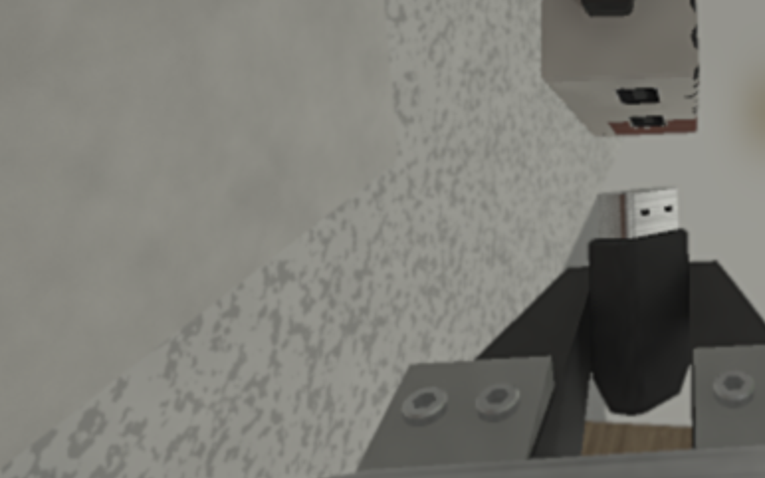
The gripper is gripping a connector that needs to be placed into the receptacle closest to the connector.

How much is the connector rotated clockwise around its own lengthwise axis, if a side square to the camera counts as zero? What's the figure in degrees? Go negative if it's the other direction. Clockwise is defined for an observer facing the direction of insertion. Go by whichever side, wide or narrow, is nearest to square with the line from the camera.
-36
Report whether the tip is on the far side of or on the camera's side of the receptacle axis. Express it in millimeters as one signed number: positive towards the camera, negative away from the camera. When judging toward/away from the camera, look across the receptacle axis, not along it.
8
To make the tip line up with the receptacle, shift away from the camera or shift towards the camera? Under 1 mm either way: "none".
away
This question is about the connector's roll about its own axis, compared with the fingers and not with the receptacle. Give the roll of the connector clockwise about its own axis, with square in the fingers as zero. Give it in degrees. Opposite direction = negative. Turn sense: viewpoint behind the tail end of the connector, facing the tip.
-32
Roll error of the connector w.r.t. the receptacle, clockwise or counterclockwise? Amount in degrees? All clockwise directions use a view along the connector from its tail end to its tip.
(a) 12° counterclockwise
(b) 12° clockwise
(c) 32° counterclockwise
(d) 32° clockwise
c
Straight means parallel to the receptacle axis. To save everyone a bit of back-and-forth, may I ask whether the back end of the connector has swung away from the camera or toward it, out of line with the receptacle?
Away
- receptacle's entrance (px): [638, 96]
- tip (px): [638, 190]
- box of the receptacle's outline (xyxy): [613, 86, 661, 105]
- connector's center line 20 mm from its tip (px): [642, 306]
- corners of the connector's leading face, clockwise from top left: [591, 193], [647, 188], [681, 186], [628, 192]
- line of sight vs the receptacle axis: 79°
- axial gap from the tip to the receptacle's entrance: 19 mm
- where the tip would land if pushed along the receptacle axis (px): [636, 87]
